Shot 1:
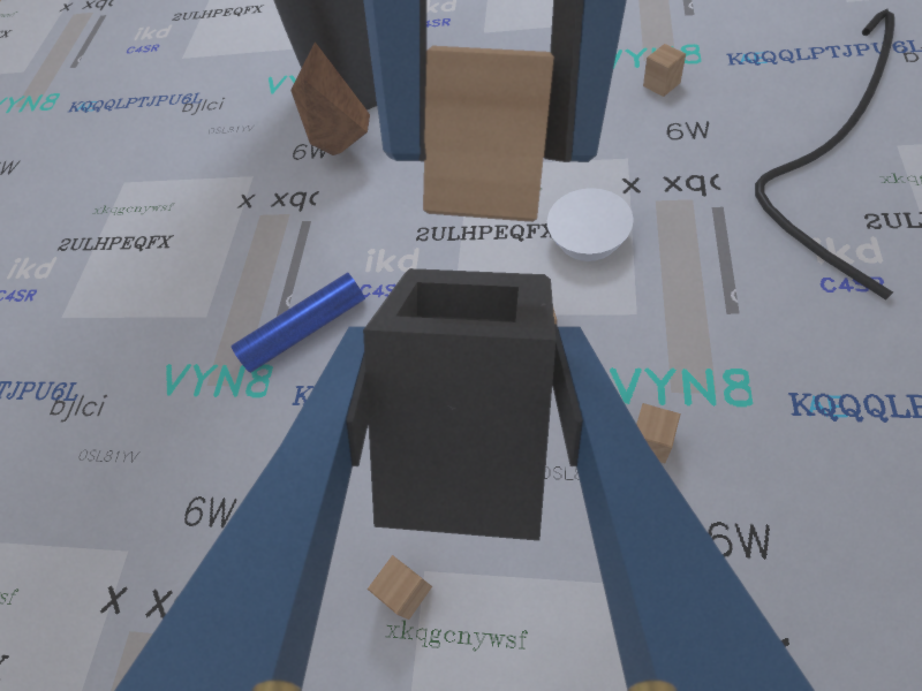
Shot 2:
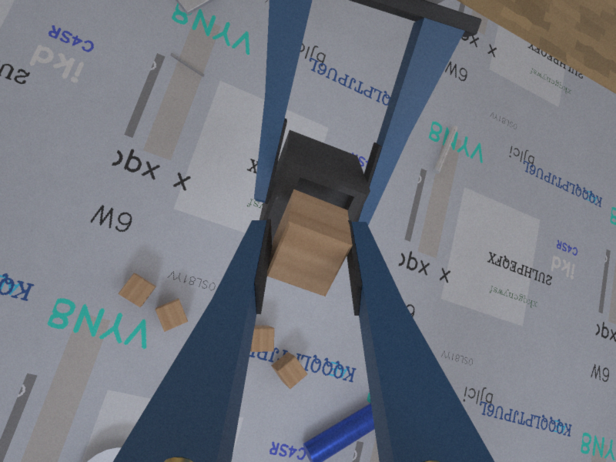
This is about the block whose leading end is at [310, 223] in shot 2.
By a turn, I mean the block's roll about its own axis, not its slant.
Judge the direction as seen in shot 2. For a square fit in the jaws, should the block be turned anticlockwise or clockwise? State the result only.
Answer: Anticlockwise
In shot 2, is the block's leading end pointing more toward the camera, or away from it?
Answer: Away
